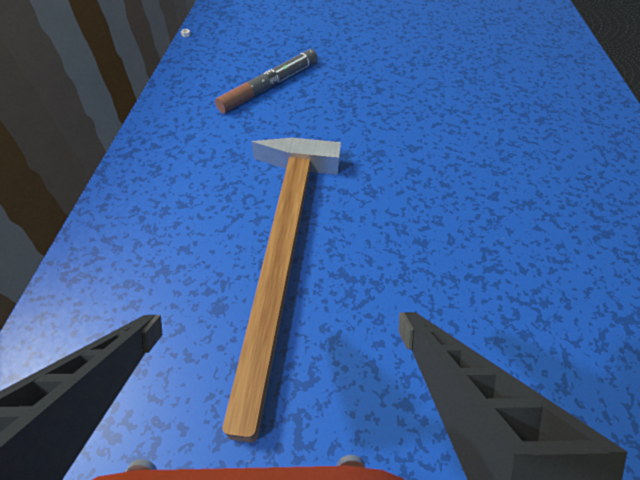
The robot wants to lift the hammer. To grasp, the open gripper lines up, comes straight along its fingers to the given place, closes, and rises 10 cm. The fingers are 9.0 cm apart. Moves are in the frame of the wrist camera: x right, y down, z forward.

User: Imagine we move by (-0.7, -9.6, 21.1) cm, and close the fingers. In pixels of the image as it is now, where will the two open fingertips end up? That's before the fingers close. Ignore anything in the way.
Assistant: (244, 168) and (345, 168)

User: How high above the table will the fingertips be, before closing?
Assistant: 1.0 cm

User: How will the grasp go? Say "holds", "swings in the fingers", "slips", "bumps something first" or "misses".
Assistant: holds
